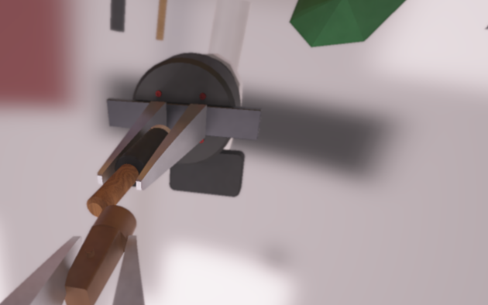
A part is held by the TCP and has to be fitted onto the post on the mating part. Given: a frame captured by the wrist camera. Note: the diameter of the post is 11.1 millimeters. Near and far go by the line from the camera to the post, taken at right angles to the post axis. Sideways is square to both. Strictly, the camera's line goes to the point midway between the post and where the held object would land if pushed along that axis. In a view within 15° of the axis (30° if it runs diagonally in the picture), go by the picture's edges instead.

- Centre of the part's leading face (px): (118, 220)
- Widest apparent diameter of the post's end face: 16 px
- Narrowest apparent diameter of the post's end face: 12 px
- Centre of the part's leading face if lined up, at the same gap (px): (93, 212)
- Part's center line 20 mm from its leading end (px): (101, 252)
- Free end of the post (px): (95, 209)
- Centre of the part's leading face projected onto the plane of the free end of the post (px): (120, 217)

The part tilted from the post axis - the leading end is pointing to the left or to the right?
Left
